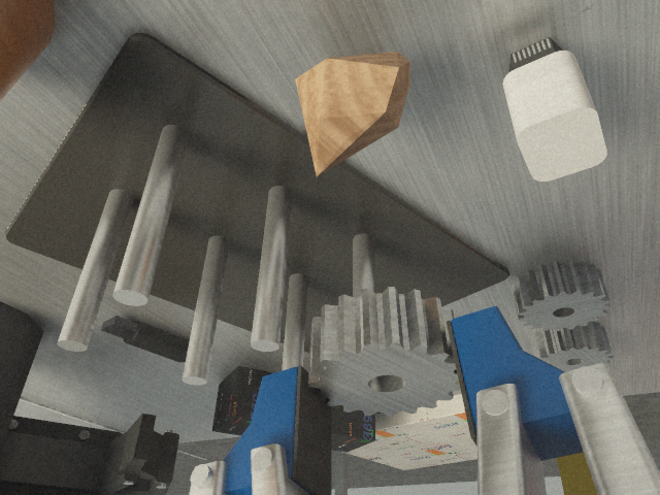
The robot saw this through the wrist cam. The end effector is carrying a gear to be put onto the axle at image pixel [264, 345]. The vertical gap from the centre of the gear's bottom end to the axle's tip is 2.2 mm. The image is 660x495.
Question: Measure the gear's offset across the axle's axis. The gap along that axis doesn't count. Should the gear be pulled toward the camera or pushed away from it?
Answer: pushed
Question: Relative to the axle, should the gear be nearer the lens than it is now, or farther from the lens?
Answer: Farther
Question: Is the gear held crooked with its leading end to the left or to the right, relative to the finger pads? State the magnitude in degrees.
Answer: Right, 4 degrees
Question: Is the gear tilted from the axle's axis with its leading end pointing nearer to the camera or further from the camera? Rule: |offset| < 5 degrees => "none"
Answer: Further
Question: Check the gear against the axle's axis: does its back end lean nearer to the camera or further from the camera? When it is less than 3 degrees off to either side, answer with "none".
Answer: Nearer
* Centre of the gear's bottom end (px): (383, 330)
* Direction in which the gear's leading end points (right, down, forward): [0.01, -0.75, 0.66]
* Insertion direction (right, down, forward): [0.03, -0.82, 0.57]
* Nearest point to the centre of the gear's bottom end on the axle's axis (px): (264, 353)
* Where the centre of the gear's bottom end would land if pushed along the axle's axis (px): (383, 321)
